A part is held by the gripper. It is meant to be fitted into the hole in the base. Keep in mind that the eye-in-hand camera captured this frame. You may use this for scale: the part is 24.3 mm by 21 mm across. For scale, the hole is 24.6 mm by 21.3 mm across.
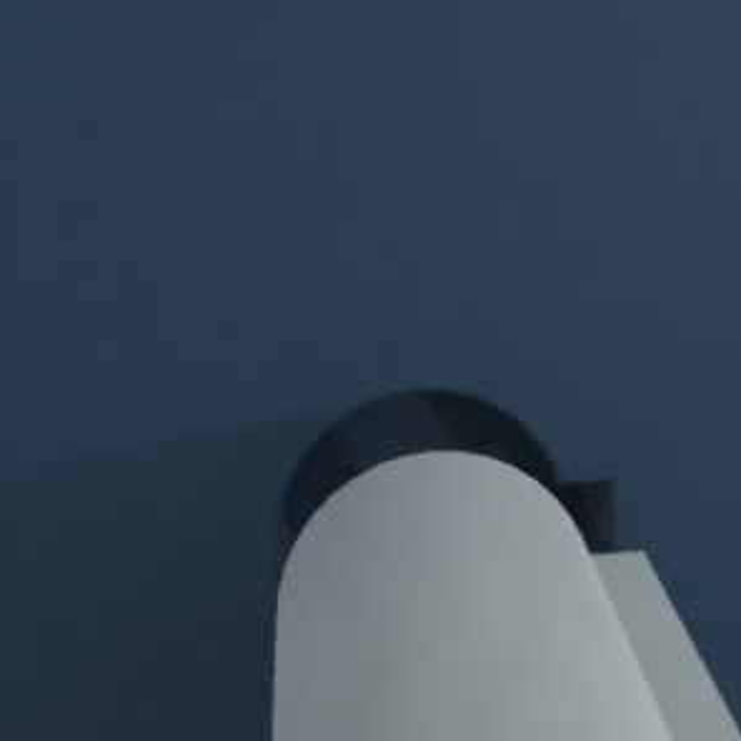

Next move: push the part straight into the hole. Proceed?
Yes. It's lined up and straight, so slide it straight in.
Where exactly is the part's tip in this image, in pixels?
[436, 600]
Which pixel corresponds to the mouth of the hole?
[423, 535]
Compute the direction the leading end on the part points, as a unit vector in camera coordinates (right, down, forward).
[-0.14, -0.05, 0.99]
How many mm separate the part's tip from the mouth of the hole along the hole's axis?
11.3 mm
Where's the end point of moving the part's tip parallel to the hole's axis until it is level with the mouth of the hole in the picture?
[423, 534]
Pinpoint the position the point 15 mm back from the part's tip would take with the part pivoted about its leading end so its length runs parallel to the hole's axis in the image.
[458, 713]
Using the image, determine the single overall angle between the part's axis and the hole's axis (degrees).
0°
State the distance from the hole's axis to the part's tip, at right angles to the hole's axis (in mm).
0.1 mm
